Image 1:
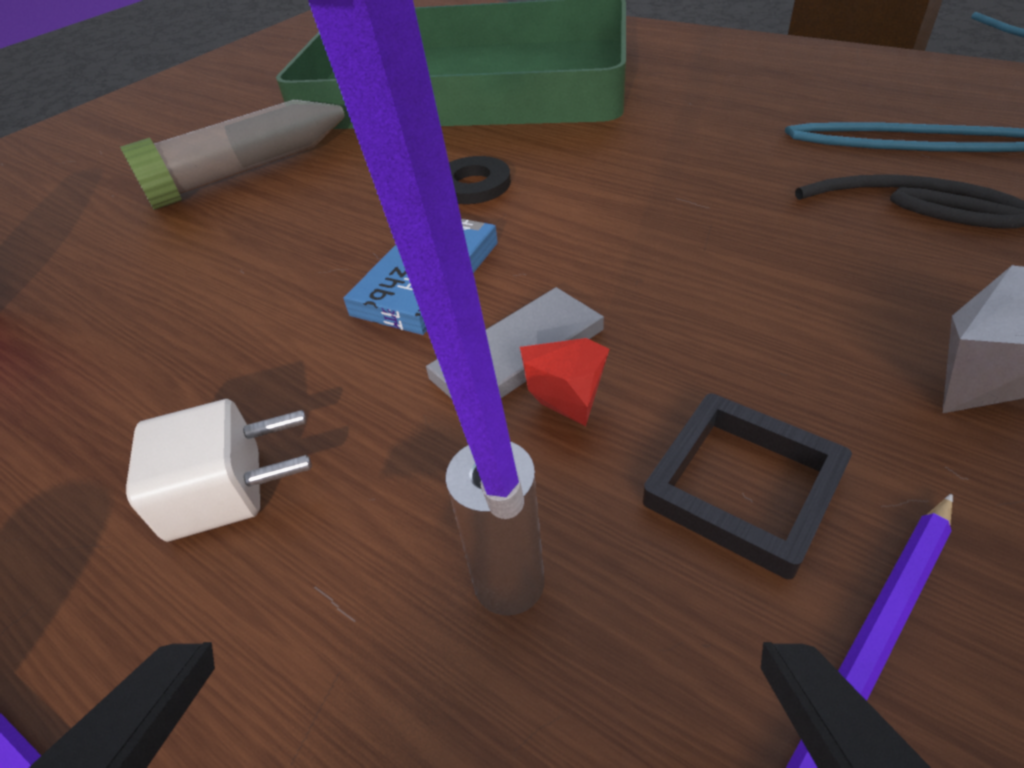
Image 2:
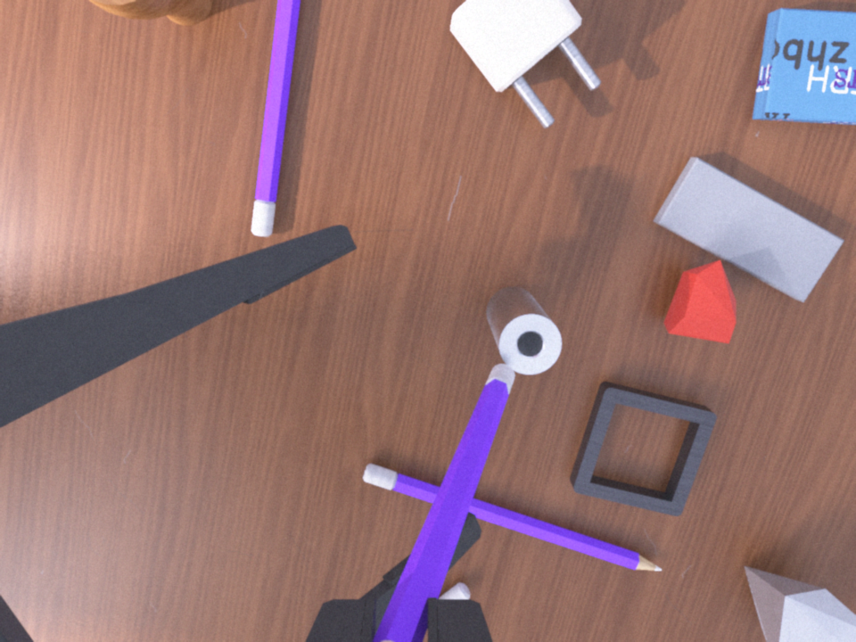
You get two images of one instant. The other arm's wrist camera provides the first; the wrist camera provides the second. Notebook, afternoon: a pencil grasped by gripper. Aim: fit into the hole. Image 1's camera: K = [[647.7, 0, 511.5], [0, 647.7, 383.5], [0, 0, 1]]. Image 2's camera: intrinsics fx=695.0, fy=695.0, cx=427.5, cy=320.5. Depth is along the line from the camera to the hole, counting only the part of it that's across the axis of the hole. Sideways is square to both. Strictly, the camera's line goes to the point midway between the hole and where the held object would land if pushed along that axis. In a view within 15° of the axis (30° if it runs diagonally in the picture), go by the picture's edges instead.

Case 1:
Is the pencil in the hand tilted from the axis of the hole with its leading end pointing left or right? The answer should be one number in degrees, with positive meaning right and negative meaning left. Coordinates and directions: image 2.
15
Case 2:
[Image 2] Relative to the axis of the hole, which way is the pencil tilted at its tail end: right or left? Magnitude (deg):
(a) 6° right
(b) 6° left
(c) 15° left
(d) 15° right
c
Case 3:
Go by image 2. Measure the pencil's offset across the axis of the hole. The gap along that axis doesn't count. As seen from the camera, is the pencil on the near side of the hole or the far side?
far
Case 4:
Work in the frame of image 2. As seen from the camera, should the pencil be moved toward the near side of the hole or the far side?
near
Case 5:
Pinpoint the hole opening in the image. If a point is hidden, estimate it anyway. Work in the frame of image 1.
[490, 473]
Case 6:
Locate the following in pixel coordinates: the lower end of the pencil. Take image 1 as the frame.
[506, 502]
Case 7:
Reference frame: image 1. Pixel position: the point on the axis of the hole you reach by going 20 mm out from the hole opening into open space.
[479, 410]
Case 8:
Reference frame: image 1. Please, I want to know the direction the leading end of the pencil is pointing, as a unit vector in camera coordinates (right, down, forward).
[0.09, 0.49, 0.87]
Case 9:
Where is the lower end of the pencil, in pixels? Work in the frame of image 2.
[503, 373]
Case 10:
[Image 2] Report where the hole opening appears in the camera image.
[530, 344]
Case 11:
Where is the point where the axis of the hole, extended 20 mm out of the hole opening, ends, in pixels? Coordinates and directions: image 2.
[540, 363]
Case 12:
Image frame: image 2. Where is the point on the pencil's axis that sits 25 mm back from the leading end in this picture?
[489, 408]
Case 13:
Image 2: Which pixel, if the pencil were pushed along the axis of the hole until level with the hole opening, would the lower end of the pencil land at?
[501, 369]
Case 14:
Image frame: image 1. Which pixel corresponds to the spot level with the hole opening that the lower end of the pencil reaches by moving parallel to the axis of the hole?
[508, 515]
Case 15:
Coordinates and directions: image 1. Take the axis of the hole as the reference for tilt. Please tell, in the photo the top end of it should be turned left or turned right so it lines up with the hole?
right
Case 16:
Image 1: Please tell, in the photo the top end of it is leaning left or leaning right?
left
